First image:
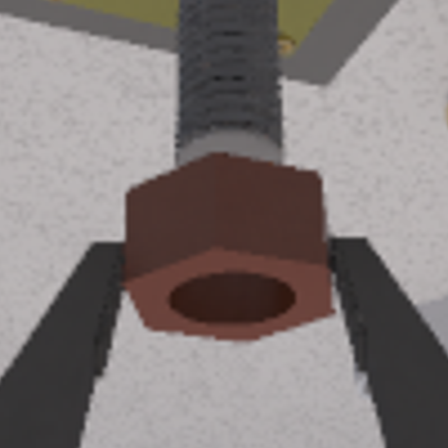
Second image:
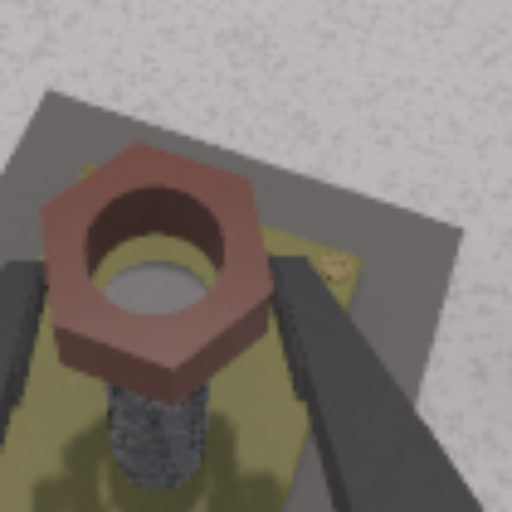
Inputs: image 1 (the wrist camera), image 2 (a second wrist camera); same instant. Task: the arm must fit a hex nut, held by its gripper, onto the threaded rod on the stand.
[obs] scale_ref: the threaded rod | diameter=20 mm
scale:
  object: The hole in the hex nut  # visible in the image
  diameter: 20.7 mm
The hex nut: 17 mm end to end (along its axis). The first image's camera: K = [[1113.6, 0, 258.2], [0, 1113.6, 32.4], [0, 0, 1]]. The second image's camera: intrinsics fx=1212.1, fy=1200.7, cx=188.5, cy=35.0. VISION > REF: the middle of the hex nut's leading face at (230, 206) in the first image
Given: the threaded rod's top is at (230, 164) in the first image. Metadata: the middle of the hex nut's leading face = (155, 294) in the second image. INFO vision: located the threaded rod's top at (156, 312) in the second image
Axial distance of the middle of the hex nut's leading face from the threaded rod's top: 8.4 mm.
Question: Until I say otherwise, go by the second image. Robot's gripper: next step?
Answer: It's lined up and straight, so slide it straight on.
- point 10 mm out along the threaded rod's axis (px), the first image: (230, 215)
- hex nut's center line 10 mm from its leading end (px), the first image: (231, 259)
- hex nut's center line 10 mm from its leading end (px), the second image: (155, 268)
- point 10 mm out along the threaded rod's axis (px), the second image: (155, 288)
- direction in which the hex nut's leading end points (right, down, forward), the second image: [-0.01, 0.57, 0.82]
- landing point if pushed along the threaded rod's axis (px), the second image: (156, 314)
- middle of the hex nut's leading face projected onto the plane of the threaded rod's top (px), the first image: (230, 163)
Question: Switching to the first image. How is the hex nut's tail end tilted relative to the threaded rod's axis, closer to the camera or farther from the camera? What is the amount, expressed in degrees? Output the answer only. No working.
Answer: 0°
